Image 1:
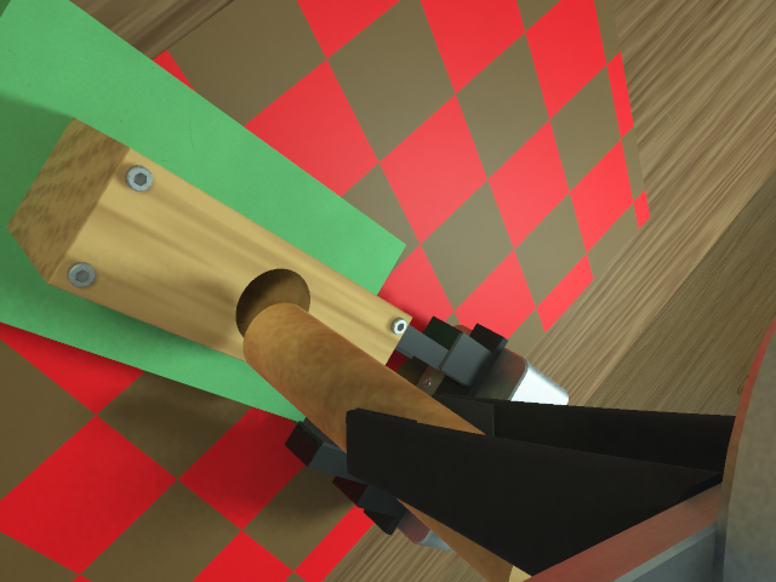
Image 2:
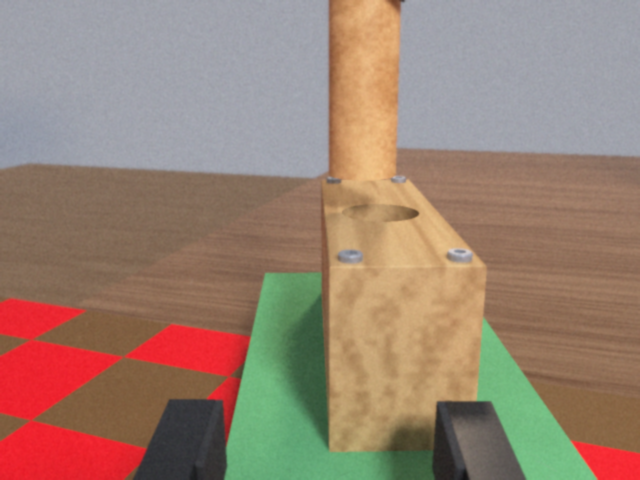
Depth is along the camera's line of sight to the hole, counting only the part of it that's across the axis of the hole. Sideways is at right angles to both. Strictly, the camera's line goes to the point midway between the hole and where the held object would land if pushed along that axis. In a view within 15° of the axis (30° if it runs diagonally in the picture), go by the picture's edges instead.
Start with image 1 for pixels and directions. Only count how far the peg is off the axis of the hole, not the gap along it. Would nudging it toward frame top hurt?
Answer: No
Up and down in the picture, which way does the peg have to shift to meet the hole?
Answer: Up
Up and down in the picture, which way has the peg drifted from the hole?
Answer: Down
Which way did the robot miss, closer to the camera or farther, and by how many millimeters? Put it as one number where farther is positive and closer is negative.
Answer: -1.6 mm
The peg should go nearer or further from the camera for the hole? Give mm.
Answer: Further, 1.6 mm.
